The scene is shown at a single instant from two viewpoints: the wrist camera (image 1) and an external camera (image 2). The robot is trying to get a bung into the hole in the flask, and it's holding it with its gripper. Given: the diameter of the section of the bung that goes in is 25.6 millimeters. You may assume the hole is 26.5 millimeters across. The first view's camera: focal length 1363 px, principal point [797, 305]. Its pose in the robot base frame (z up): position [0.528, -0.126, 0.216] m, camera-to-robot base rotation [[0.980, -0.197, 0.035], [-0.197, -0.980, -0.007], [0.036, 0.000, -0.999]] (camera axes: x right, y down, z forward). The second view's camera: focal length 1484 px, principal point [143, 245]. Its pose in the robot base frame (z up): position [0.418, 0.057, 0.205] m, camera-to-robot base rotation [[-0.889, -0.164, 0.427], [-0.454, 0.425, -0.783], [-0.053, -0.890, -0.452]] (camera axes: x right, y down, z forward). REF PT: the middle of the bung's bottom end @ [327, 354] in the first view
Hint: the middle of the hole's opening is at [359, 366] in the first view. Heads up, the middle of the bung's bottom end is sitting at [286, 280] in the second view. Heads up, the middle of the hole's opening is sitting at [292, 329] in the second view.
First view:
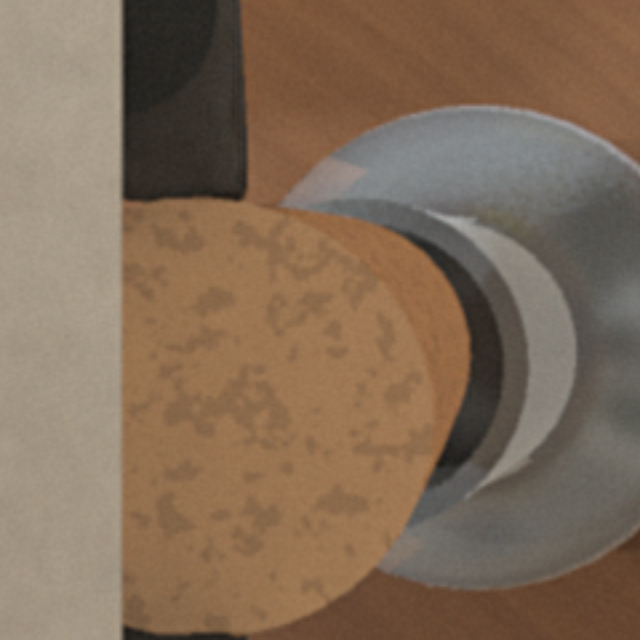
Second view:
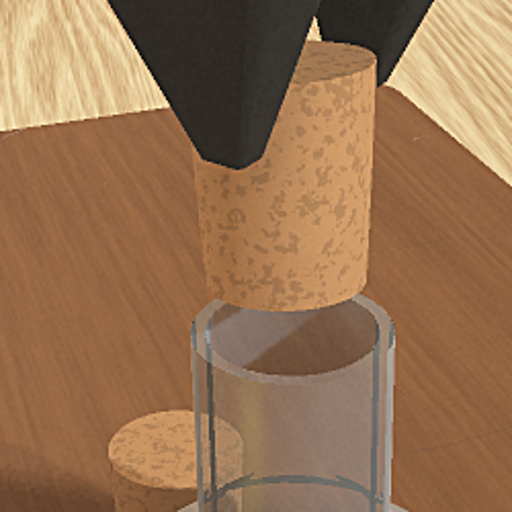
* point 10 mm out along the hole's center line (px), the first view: [325, 371]
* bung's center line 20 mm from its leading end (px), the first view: [264, 388]
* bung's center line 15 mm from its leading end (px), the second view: [283, 184]
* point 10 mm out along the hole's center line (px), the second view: [291, 271]
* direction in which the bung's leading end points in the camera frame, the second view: [0.06, 0.94, 0.34]
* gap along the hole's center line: 9.3 mm
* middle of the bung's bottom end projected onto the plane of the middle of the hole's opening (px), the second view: [286, 333]
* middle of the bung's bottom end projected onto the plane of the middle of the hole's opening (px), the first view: [358, 350]
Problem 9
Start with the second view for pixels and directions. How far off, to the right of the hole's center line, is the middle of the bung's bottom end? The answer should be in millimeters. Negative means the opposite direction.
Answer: -0.8
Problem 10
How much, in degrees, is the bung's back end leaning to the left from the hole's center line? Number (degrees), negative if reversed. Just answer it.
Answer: +1
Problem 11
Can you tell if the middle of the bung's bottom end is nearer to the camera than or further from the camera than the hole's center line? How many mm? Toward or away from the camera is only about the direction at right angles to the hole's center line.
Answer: 1.2 mm nearer
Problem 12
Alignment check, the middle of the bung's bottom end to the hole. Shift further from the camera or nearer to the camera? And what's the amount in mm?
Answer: 1.2 mm further
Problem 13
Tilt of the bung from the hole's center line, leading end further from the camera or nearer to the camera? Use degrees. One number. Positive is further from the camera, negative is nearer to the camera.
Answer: -7
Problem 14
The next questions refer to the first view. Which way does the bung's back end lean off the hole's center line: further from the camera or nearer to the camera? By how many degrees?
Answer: 4 deg nearer
